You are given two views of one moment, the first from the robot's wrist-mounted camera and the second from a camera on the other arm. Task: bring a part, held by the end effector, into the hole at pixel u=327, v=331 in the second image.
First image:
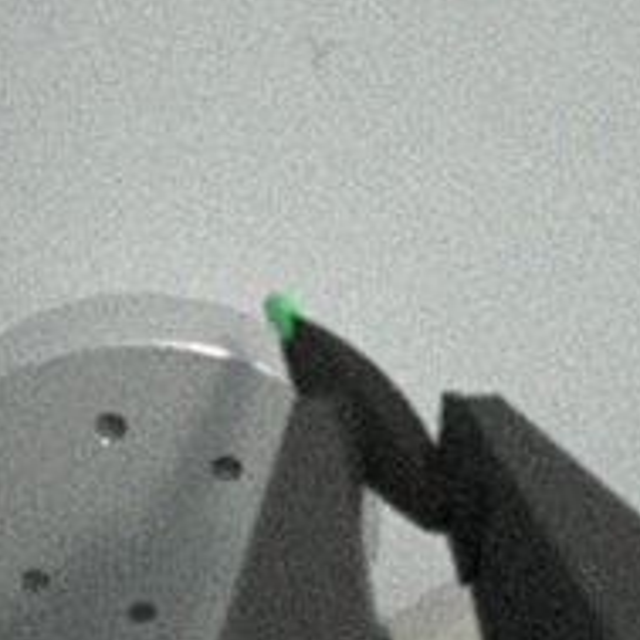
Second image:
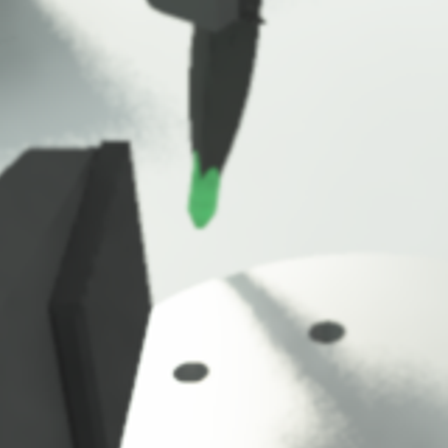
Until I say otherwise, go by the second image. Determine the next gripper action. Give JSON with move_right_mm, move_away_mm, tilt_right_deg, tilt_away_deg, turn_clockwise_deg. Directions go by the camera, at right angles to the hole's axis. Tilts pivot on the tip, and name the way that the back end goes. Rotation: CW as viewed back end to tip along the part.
{"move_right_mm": 13.9, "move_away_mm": -21.4, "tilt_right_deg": -12, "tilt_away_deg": -9, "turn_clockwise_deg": 0}
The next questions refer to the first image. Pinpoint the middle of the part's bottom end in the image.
(271, 298)
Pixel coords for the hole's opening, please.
(226, 469)
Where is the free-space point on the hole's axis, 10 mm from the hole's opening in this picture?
(230, 517)
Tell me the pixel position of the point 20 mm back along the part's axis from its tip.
(340, 387)
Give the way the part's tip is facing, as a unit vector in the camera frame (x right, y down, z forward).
[-0.35, -0.55, 0.76]
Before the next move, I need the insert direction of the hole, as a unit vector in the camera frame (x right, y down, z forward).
[-0.10, -0.54, 0.83]
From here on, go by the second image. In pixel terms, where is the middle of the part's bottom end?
(199, 227)
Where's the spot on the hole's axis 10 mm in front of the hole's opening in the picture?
(323, 259)
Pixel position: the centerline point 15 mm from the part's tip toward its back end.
(214, 113)
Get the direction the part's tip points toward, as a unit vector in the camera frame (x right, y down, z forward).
[-0.18, 0.91, 0.37]
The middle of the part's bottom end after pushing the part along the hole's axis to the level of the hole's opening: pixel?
(200, 236)
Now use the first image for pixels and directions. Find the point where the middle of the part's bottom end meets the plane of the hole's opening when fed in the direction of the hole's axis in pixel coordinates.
(270, 294)
